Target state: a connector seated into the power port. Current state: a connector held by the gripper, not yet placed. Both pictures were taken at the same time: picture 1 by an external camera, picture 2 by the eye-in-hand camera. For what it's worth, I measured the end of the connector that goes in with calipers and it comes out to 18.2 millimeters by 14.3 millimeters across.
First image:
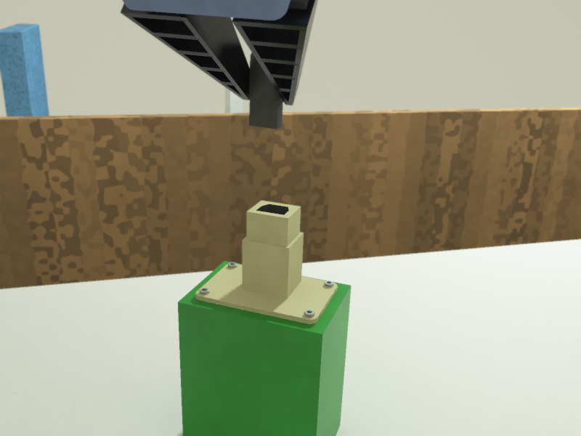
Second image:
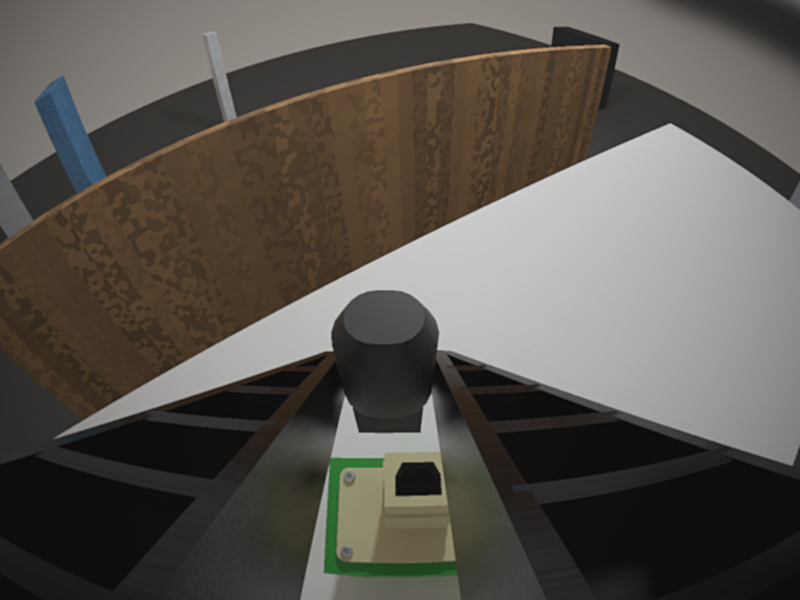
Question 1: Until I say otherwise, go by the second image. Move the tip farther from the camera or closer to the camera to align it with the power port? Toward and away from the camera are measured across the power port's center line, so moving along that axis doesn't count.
closer

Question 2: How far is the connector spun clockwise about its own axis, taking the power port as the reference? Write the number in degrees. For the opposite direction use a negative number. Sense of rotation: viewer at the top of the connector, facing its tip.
0
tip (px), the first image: (267, 125)
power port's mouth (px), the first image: (274, 209)
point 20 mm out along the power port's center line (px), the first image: (275, 178)
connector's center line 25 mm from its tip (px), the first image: (268, 84)
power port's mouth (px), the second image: (418, 478)
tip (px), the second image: (389, 411)
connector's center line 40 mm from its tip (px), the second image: (385, 336)
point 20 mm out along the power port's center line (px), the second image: (419, 465)
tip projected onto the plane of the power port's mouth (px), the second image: (395, 461)
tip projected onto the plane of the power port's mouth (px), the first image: (265, 203)

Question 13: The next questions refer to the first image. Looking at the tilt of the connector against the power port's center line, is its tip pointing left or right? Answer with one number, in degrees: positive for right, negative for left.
-1

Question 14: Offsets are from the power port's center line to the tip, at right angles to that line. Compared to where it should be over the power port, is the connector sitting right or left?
left

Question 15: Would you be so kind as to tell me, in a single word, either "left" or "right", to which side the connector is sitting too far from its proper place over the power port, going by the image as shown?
left

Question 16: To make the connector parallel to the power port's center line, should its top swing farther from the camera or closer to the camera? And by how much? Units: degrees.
0°

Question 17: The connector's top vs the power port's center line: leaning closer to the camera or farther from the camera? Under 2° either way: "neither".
neither
